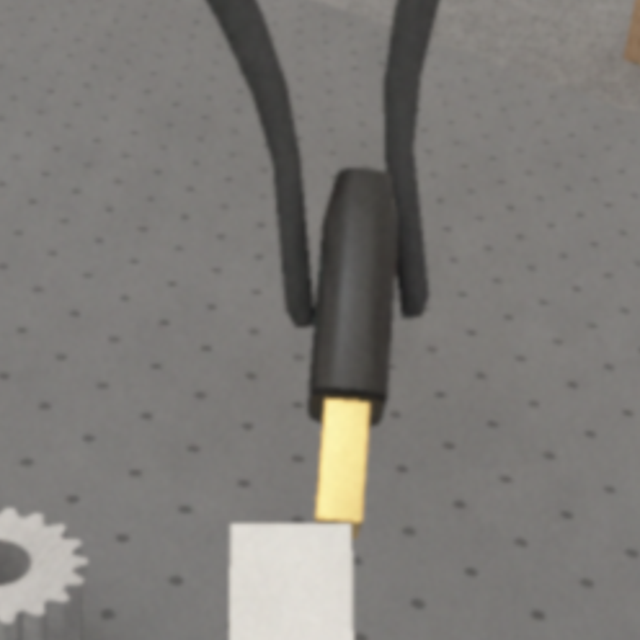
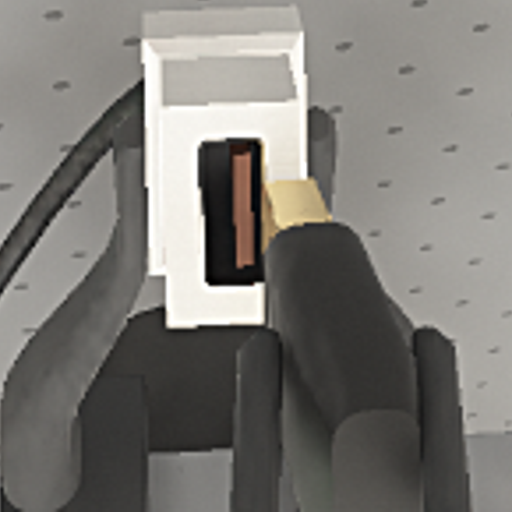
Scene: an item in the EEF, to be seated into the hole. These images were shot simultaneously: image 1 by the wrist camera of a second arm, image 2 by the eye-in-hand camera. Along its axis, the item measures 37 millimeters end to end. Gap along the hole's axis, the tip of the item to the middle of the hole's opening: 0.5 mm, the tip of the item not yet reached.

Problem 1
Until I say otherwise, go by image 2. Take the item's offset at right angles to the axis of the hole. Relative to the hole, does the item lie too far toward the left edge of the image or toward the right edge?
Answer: It lies too far toward the right edge.

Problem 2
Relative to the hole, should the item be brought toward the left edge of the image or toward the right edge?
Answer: It should be brought toward the left edge.

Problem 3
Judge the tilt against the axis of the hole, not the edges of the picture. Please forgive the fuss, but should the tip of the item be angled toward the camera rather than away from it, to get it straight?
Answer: No

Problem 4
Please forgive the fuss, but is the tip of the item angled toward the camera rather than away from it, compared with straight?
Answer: Yes

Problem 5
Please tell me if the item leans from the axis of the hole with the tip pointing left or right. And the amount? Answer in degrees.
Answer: left, 5°

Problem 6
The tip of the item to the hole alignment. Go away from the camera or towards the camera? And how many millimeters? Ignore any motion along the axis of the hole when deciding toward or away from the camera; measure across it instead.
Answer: towards, 3 mm

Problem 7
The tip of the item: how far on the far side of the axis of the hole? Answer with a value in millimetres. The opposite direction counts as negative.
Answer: 3

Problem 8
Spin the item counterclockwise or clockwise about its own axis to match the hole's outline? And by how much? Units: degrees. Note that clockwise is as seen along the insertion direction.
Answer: 0°

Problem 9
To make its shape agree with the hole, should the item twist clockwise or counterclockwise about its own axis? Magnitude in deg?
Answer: 0°
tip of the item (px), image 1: (337, 530)
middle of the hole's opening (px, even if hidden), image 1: (291, 540)
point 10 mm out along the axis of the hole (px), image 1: (291, 442)
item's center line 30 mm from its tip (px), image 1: (358, 245)
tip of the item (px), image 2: (289, 247)
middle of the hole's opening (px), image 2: (233, 214)
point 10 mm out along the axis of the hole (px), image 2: (238, 263)
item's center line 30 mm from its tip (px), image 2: (358, 438)
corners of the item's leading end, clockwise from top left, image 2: (261, 180), (314, 176), (316, 313), (263, 317)
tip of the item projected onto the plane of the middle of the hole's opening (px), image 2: (288, 244)
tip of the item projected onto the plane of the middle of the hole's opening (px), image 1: (337, 535)
